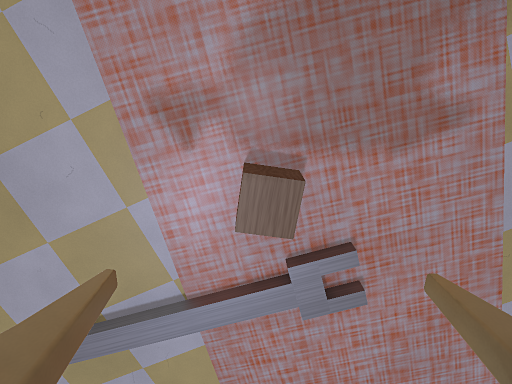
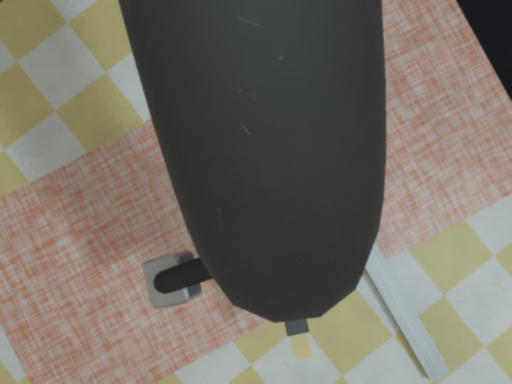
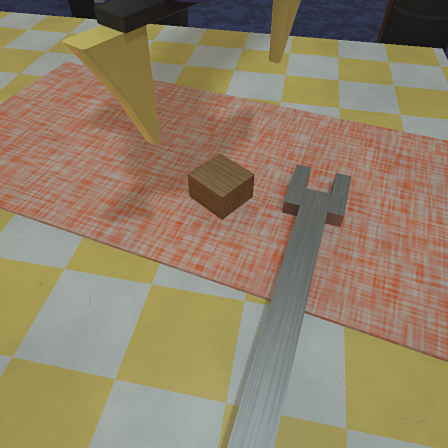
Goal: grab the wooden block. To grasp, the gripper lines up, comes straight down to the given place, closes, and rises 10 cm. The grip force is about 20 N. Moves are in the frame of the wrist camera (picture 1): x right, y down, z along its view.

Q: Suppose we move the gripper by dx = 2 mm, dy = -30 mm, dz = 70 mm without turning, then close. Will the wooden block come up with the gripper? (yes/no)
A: yes
